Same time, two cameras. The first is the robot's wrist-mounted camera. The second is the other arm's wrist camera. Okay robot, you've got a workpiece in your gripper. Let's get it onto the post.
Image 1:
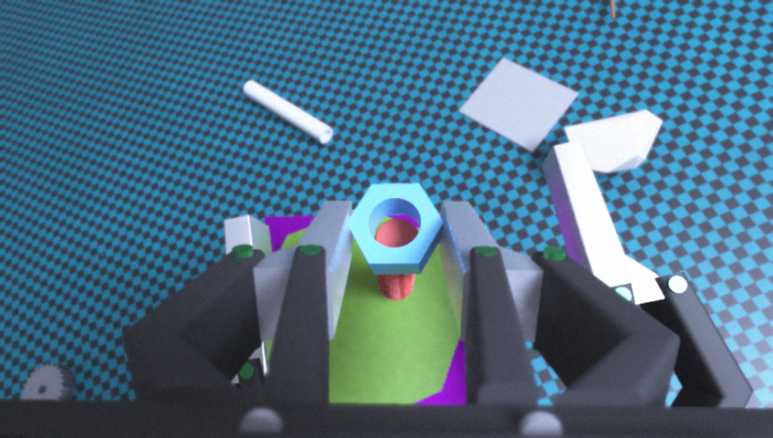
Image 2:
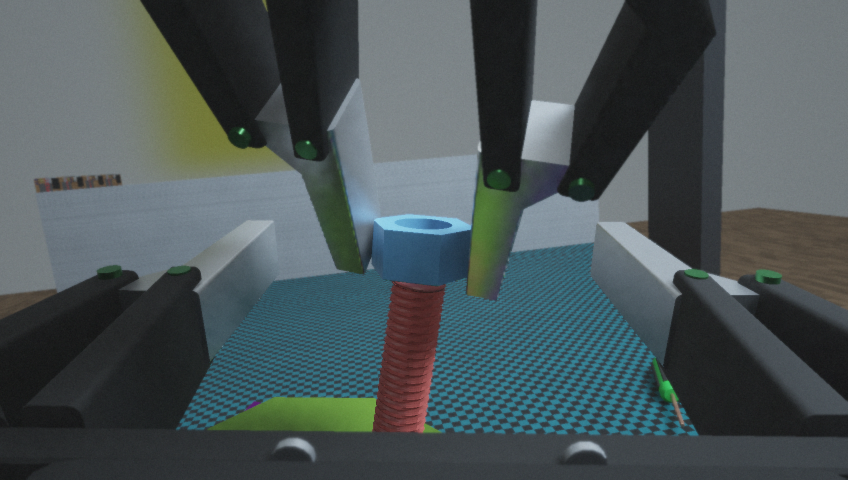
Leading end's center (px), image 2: [420, 270]
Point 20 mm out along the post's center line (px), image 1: [398, 216]
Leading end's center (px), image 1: [397, 236]
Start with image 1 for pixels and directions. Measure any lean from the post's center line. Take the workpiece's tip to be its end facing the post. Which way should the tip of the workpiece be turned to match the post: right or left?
Left
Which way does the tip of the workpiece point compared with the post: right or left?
Right
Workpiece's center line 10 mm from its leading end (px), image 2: [422, 236]
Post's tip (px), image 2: [419, 279]
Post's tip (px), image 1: [397, 239]
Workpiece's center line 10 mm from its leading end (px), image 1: [395, 226]
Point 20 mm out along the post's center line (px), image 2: [429, 211]
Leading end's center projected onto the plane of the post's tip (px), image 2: [419, 279]
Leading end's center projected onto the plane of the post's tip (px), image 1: [397, 239]
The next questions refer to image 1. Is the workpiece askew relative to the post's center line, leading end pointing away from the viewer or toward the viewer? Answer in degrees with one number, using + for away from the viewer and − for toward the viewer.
1
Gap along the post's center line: 2.8 mm
